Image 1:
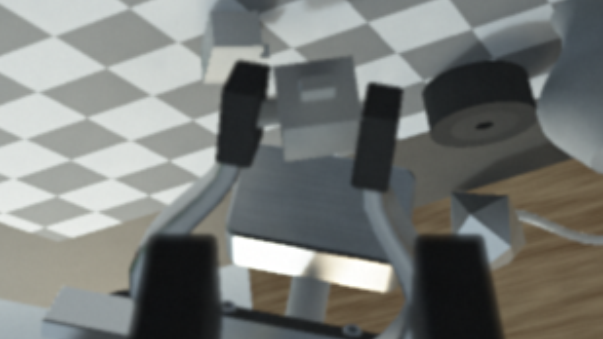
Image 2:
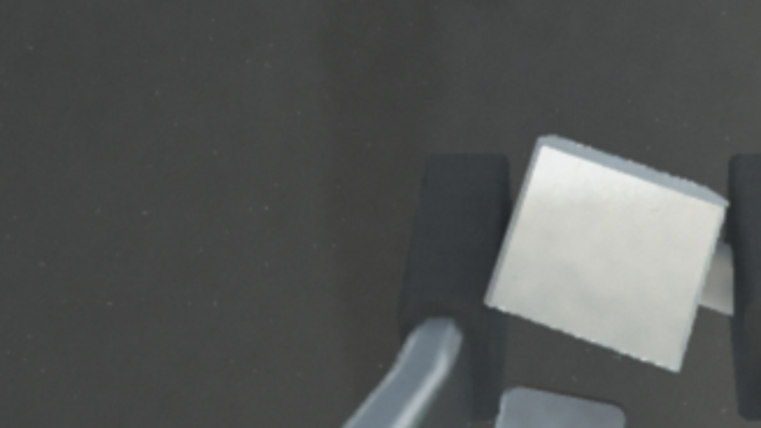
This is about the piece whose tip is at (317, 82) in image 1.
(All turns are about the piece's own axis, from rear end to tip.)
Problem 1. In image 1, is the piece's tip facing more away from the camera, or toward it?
Toward
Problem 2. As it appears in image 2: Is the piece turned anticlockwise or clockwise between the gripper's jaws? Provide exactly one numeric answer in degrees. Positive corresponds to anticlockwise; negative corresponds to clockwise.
-18
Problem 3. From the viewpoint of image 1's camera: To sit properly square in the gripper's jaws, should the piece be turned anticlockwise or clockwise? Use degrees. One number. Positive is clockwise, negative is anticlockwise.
18
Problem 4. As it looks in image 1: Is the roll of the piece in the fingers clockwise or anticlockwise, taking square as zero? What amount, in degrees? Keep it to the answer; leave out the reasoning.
18° anticlockwise
